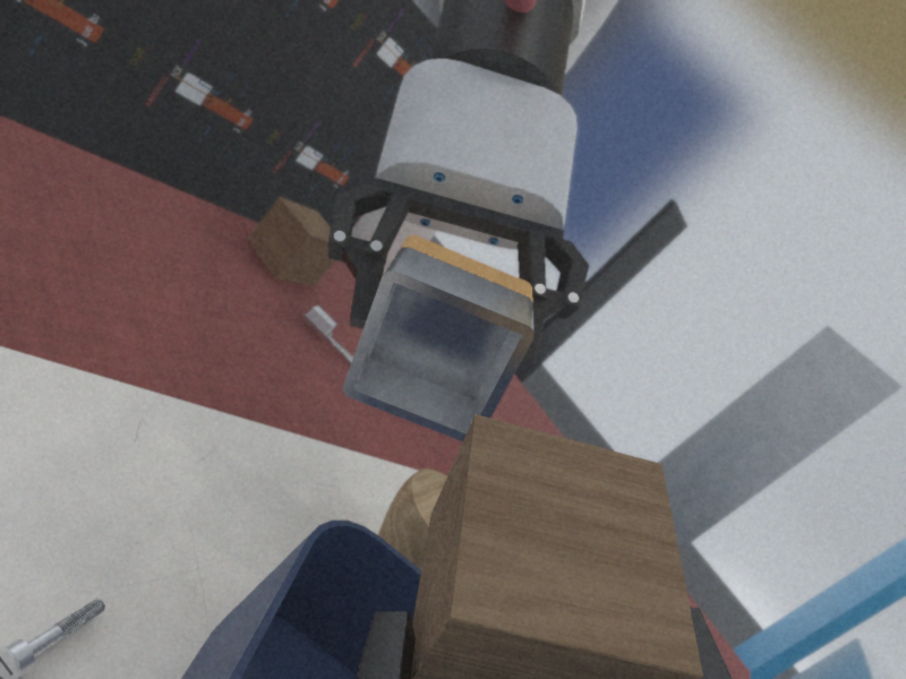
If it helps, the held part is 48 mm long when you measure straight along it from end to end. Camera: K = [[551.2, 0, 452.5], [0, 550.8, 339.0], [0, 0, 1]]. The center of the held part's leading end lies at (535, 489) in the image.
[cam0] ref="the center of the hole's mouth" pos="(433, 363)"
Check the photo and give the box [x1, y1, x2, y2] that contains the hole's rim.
[353, 282, 522, 435]
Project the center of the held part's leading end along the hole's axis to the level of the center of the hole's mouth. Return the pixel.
(532, 378)
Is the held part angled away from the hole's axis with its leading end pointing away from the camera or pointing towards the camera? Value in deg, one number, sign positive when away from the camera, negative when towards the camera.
-14
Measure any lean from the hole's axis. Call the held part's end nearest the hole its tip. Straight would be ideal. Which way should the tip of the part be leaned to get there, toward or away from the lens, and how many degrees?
Away from the lens, 14°
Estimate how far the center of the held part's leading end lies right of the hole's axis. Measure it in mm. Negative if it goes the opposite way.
36.4
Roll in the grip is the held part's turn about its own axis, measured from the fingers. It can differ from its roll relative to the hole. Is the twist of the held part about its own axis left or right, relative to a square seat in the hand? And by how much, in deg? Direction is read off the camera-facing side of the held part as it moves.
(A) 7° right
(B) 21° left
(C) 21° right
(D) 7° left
C
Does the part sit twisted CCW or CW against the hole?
It sits twisted 6° CCW.
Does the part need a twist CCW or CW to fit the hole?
It needs a 6° twist CW.
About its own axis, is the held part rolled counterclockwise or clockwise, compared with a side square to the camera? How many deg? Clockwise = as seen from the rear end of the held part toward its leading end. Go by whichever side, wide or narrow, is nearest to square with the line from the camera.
clockwise, 20°
